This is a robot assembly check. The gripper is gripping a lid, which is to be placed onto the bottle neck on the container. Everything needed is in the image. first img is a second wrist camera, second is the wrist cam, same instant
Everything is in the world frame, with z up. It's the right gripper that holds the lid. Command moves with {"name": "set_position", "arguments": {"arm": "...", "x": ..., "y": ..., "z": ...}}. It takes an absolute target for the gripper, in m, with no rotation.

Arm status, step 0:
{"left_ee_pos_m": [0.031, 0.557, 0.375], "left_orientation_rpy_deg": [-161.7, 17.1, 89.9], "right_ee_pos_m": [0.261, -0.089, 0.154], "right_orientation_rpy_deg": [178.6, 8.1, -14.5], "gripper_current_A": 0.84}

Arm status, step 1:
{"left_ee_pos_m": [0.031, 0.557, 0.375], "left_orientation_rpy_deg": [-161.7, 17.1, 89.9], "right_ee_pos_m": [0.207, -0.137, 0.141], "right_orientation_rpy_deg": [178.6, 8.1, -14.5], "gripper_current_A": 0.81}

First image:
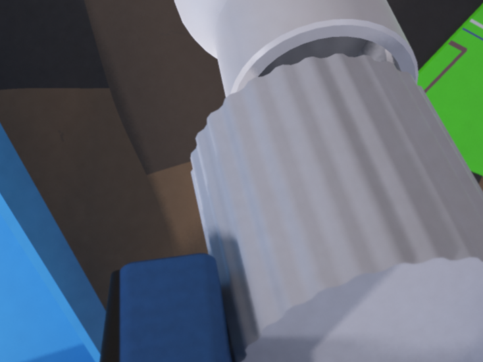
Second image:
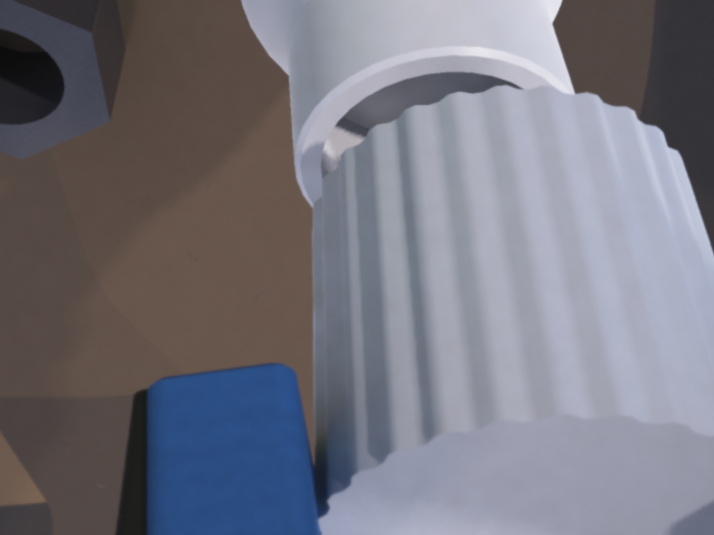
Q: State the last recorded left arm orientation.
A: [-161.7, 17.1, 89.9]

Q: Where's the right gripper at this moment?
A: [0.207, -0.137, 0.141]

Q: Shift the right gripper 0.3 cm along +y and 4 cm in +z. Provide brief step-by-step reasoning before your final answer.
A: Now at [0.207, -0.137, 0.141]
Move by [0.000, 0.003, 0.040]
x: 0.207 + 0.000 = 0.207
y: -0.137 + 0.003 = -0.134
z: 0.141 + 0.040 = 0.181
So: {"name": "set_position", "arguments": {"arm": "right", "x": 0.207, "y": -0.134, "z": 0.181}}
